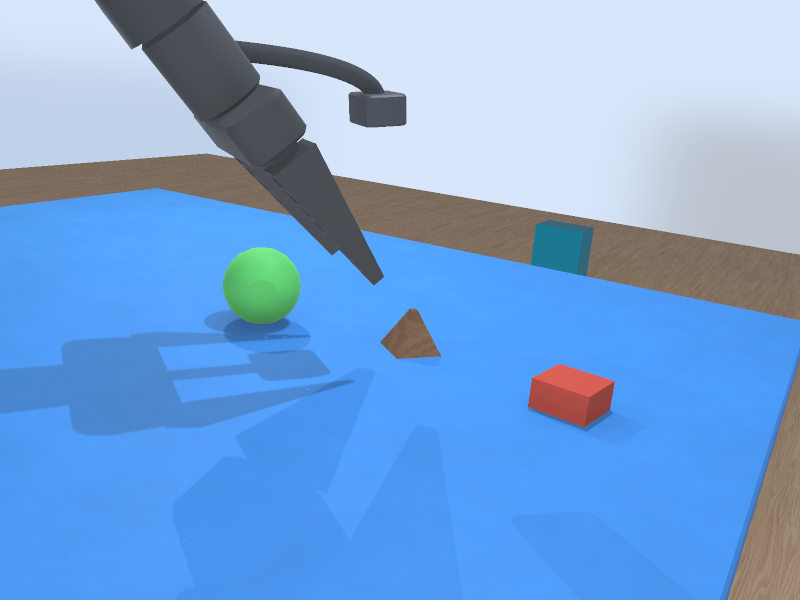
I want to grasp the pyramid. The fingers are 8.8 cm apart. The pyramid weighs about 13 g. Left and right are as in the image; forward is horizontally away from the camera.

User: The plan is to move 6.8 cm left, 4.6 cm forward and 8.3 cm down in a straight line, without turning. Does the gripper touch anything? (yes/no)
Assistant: yes
